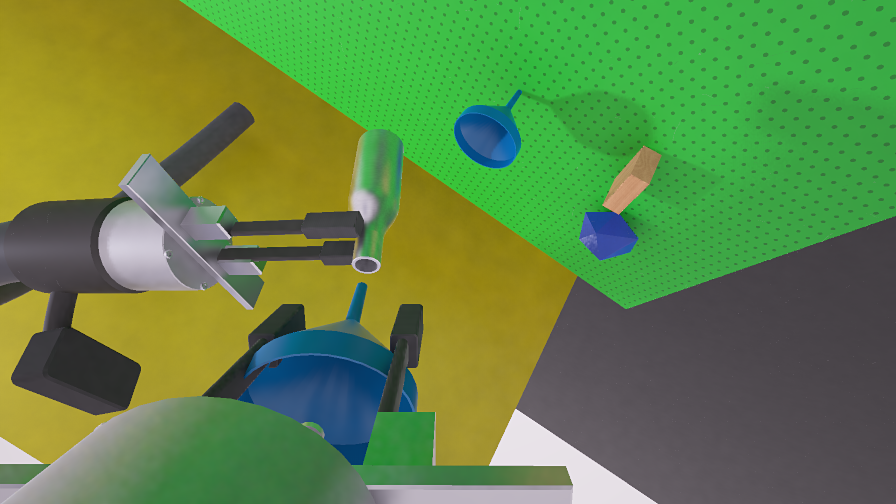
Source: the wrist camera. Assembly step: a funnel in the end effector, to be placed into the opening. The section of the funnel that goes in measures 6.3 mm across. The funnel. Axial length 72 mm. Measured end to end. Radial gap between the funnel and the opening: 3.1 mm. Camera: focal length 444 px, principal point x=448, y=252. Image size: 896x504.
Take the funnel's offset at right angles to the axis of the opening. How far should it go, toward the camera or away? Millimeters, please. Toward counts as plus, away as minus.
-25.6 mm
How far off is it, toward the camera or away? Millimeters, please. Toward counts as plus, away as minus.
+25.6 mm
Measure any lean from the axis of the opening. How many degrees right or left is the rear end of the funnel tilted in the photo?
5° left.
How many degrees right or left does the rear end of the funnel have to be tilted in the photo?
5° right.
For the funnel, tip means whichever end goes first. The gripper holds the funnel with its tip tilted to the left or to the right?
The tip is tilted to the right.
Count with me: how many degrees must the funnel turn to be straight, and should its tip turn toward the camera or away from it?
19 degrees, toward the camera.
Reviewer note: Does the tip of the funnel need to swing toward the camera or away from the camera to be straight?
The tip needs to swing 19° toward the camera.
